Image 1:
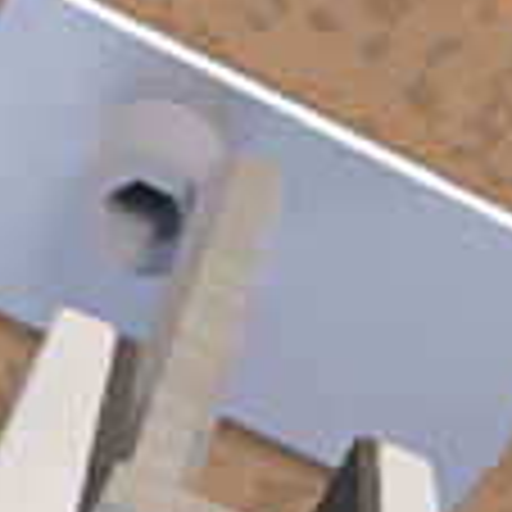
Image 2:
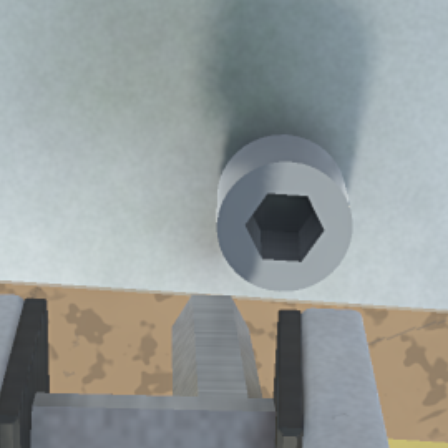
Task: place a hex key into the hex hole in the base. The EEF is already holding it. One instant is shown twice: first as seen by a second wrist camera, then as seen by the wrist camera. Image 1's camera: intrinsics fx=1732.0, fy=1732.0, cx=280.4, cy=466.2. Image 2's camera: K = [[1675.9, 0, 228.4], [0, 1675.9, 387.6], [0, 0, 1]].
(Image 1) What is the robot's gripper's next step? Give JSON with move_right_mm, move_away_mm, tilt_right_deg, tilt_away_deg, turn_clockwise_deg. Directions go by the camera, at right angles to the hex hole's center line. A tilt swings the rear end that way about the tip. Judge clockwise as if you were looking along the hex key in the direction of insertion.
{"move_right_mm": -9.5, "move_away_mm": 9.5, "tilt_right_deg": 3, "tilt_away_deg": -9, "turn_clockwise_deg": 2}
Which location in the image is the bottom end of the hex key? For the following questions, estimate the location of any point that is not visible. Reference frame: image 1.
(248, 182)
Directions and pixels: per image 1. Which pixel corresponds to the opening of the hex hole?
(141, 215)
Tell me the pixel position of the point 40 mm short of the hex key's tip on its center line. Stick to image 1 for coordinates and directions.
(149, 469)
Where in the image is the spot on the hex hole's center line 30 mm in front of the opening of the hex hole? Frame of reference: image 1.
(84, 387)
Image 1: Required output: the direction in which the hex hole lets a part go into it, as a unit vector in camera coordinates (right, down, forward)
[0.11, -0.63, 0.77]
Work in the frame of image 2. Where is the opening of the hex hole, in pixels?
(284, 227)
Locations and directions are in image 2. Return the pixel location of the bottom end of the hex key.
(210, 326)
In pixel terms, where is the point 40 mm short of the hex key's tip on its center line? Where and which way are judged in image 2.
(220, 426)
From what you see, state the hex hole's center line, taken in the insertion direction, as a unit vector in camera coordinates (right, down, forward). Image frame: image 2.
[0.00, -0.40, 0.92]
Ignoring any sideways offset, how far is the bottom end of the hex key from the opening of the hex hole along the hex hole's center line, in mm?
3.0 mm
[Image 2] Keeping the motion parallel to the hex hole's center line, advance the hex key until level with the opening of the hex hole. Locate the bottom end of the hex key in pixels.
(210, 316)
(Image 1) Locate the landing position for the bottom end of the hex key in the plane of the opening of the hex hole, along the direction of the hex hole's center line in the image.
(252, 167)
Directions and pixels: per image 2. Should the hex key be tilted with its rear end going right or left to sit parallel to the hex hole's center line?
left
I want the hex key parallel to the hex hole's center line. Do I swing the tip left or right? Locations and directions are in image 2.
right
